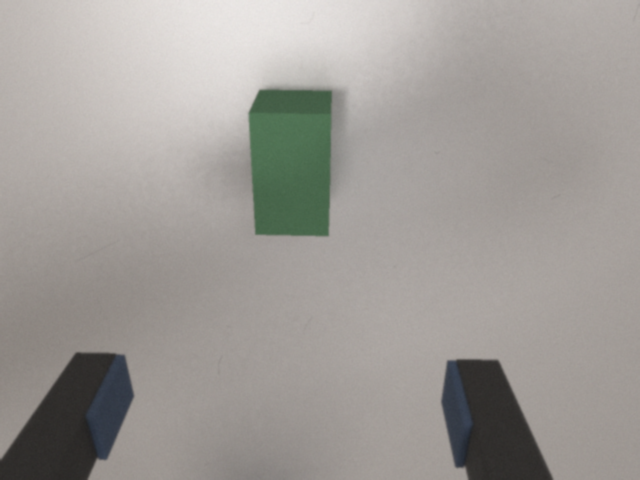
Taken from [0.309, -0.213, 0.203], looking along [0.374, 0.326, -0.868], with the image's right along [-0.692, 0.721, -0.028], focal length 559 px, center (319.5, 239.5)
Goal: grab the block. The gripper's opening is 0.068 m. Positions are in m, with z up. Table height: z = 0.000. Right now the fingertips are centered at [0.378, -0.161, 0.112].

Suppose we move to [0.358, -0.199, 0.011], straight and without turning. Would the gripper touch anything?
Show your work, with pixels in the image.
Path of the gripper's tip: [285, 377] to [265, 73]
Height above the table: 0.112 m to 0.011 m
Nothing is in the way.
Answer: No.

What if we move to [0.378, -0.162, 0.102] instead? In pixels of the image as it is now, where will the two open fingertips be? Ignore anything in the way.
[140, 340] and [432, 345]

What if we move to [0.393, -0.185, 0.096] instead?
[32, 306] and [315, 310]
